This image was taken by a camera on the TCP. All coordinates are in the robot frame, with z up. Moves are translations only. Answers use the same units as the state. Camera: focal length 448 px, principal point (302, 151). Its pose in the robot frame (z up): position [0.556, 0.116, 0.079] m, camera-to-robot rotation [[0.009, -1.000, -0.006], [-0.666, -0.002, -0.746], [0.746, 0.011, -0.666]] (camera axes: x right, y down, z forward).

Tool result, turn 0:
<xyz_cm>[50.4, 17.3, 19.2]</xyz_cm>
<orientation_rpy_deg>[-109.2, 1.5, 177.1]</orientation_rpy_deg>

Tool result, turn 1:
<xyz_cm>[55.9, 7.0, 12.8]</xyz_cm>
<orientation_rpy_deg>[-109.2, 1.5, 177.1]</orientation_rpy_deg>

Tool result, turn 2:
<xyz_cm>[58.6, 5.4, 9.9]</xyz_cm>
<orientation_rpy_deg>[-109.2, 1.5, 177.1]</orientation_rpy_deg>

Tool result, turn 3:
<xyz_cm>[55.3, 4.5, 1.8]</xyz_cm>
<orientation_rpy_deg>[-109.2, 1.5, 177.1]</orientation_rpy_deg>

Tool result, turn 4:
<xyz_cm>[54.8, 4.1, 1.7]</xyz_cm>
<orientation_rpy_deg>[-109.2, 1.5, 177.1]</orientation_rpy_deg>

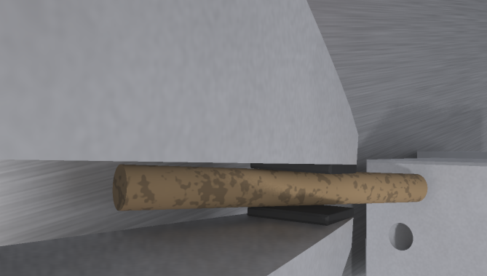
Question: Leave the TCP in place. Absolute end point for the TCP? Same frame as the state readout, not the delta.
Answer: [54.8, 4.1, 1.7]
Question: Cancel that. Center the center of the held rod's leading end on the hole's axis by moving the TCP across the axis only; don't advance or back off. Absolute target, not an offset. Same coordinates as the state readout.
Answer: [53.4, 4.1, 1.2]
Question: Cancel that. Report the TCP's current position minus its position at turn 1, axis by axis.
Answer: [-1.1, -2.9, -11.1]
